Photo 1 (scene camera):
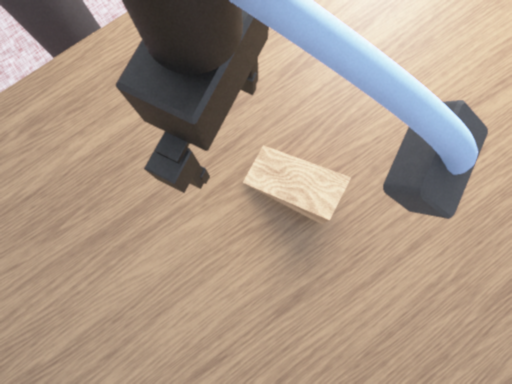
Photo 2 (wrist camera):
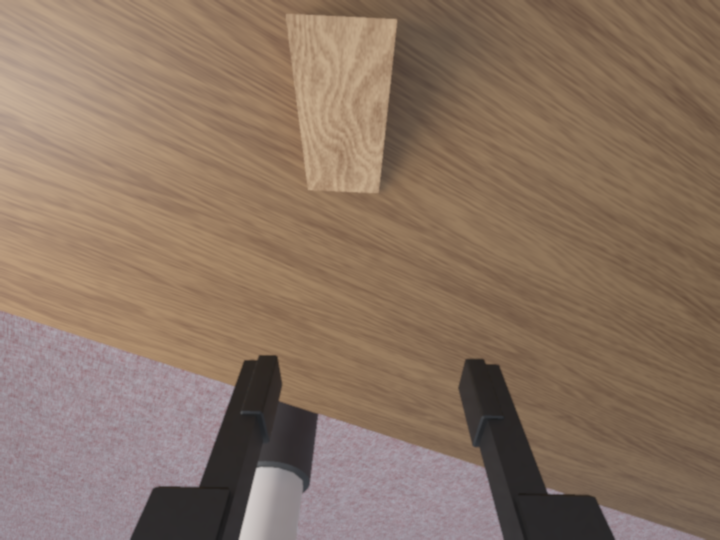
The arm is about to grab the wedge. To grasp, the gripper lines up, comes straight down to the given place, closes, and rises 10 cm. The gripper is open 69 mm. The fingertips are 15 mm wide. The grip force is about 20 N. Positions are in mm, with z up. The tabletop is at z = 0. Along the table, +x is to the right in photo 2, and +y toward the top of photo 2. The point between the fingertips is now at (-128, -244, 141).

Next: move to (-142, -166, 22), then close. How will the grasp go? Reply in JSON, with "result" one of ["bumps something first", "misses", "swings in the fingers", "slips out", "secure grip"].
{"result": "secure grip"}
